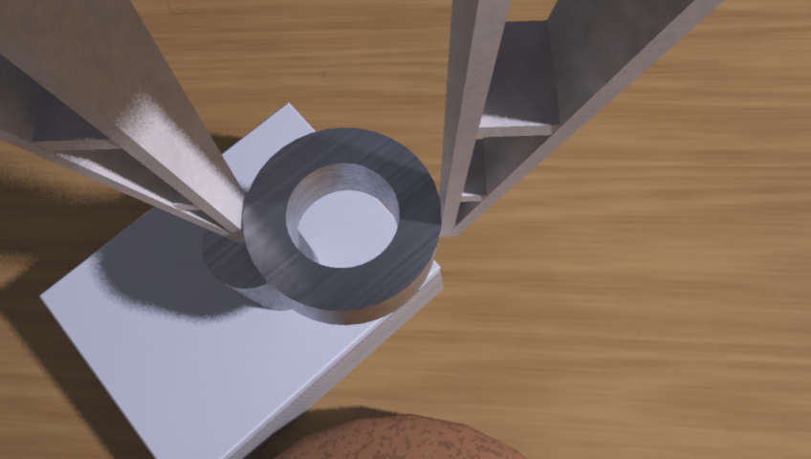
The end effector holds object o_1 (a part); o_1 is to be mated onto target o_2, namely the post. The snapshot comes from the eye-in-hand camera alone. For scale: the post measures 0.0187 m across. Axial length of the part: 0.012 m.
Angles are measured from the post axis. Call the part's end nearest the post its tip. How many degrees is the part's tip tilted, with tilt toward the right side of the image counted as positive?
-2°
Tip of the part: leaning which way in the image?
Left
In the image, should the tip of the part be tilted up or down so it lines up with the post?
up
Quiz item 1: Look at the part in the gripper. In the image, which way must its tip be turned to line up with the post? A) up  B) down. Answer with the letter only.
A
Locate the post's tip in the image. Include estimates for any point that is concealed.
x=248, y=242
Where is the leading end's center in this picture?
x=347, y=236
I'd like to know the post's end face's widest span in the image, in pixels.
96
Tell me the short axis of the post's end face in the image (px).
88
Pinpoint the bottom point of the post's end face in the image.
x=245, y=288
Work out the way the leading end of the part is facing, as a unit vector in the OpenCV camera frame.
[-0.02, 0.36, 0.93]
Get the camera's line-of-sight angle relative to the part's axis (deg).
21
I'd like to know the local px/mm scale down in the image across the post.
4.9
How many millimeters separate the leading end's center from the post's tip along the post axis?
4 mm
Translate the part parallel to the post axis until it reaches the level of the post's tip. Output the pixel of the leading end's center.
x=349, y=242
